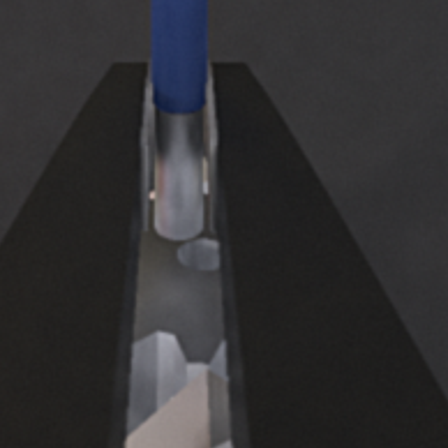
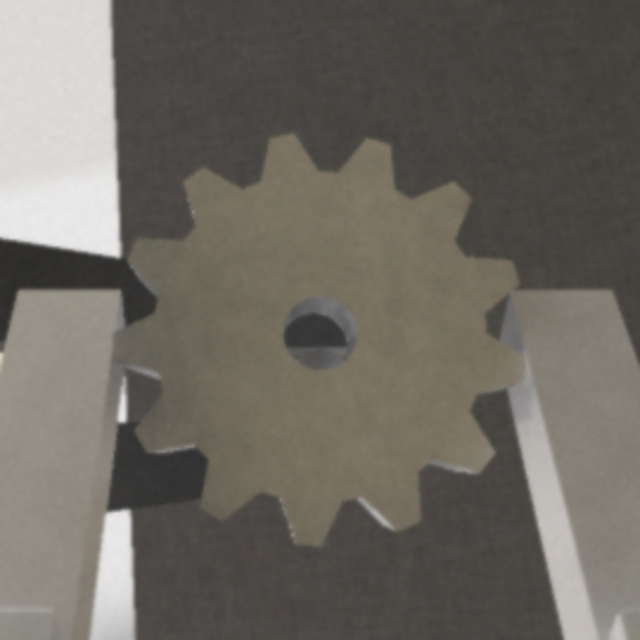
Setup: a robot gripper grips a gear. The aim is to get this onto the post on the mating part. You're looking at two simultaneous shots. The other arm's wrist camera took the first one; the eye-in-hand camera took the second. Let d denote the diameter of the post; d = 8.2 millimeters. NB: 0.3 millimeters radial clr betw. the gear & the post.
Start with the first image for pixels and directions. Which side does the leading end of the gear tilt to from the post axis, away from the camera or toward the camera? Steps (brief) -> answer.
Leading end at (203, 254)
10 mm back along its center line: (203, 319)
If it were straight, that would be at (203, 316)
The difference has a component of 2.6 px toward the camera
At about 4.47 px/mm, that's 2.6 / 4.47 = 0.6 mm
Its rear end leans asin(0.6 / 10) = 3° that way, so its leading end points away from the camera
Answer: away
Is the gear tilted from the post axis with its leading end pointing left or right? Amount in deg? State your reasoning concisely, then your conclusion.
Leading end at (203, 254)
10 mm back along its center line: (203, 319)
If it were straight, that would be at (203, 316)
The difference has a component of 0.2 px left
At about 6.07 px/mm, that's 0.2 / 6.07 = 0.0 mm
Its rear end leans asin(0.0 / 10) = 0° that way
Answer: 0 degrees
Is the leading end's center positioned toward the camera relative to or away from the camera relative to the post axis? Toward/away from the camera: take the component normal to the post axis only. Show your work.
Leading end at (203, 254), post at (179, 224)
Gap along the axis ≈ 4.0 mm
Pushed straight on, it lands at (203, 229)
Its miss has a component of 4.7 px toward the camera
Scale that way ≈ 3.7 px/mm
Offset = 4.7 / 3.7 = 1.3 mm
Answer: toward
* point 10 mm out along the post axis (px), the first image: (179, 286)
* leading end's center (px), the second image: (313, 346)
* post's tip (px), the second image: (320, 379)
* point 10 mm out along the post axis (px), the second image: (329, 373)
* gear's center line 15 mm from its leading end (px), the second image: (319, 333)
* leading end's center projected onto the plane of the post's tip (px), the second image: (310, 349)
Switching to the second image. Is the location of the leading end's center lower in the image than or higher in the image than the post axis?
higher
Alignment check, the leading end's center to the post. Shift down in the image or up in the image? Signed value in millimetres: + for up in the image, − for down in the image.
-4.1
